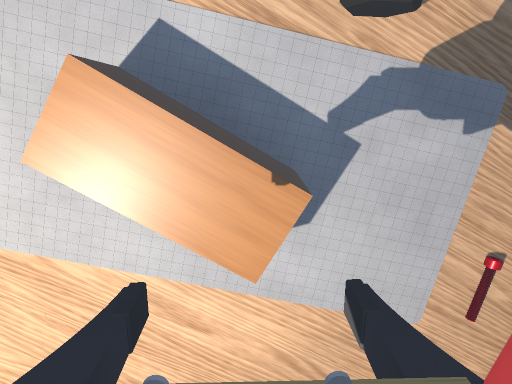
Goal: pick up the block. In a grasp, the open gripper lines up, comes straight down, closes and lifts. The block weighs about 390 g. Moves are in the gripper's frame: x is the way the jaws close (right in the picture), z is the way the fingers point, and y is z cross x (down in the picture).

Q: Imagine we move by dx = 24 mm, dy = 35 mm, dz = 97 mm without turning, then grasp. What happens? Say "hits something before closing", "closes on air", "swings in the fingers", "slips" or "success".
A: hits something before closing
